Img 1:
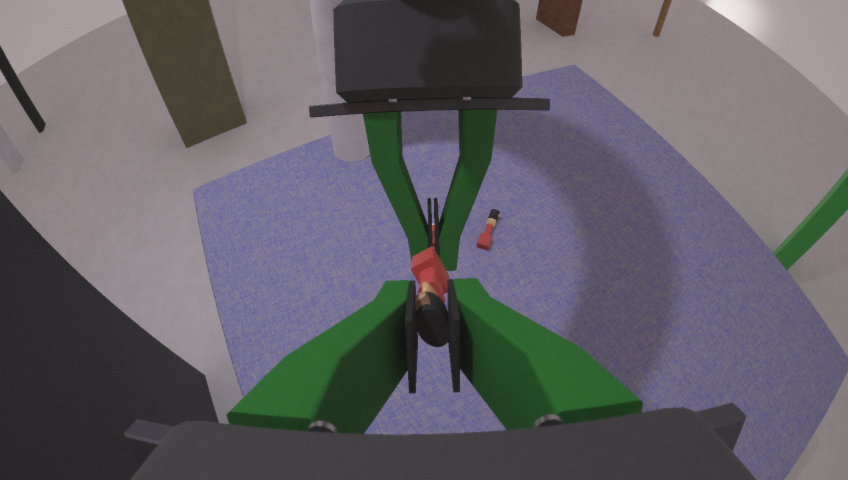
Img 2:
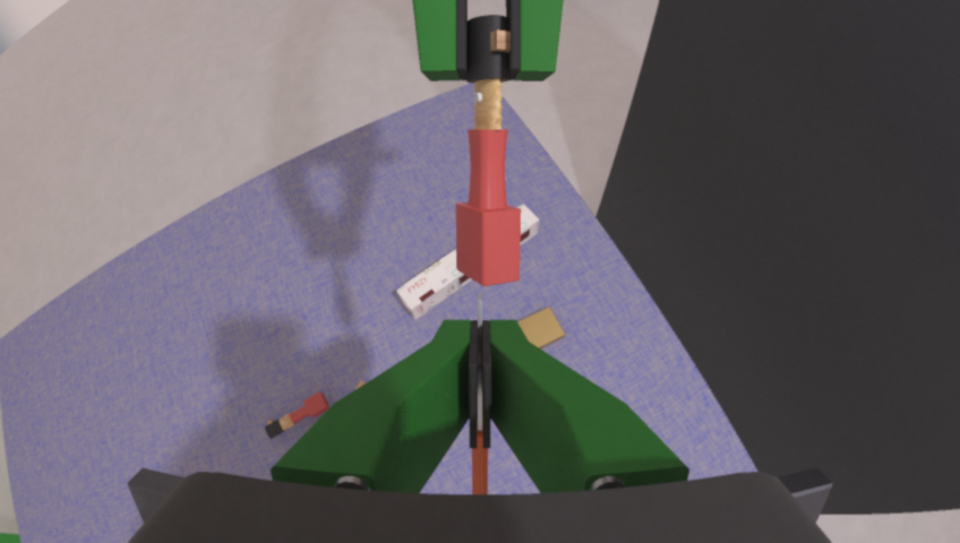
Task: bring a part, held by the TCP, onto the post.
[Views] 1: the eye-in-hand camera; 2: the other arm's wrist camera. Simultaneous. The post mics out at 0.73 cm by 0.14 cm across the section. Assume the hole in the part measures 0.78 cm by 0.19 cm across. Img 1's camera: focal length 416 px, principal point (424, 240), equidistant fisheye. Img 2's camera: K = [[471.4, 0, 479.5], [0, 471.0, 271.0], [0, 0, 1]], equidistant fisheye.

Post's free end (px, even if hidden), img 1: (435, 276)
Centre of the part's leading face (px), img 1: (430, 266)
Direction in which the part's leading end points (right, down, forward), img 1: [0.01, -0.23, 0.97]
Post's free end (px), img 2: (479, 296)
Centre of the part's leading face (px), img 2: (486, 275)
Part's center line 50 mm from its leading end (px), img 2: (487, 89)
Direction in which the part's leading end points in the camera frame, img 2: [0.00, 0.96, 0.29]
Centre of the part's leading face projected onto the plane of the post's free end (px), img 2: (486, 305)
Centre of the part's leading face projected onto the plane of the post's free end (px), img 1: (430, 261)

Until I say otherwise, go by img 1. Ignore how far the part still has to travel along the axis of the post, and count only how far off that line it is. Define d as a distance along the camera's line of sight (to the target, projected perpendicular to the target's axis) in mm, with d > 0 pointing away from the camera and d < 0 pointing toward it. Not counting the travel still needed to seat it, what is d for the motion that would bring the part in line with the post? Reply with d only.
7.8

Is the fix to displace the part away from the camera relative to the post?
Yes

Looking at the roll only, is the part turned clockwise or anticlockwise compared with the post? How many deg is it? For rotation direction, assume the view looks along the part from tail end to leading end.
Anticlockwise, 27.0°

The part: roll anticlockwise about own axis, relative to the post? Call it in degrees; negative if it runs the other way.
27.0

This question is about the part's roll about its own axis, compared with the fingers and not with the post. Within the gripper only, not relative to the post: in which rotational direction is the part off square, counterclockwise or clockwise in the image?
Counterclockwise

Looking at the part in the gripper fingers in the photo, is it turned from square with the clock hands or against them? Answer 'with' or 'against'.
against

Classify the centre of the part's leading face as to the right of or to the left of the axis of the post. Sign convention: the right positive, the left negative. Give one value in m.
-0.0018

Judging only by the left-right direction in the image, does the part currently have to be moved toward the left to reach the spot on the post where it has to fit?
No
